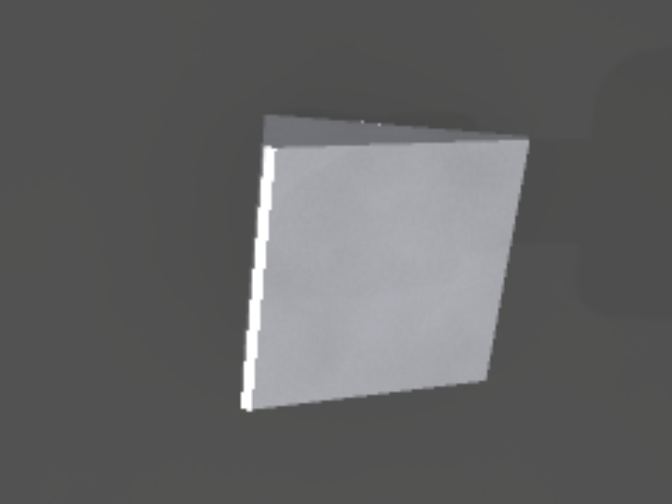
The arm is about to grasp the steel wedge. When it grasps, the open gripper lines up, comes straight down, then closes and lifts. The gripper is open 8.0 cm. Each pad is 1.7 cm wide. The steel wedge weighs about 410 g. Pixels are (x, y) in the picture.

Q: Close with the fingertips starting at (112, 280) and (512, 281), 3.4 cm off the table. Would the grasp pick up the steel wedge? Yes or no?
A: No
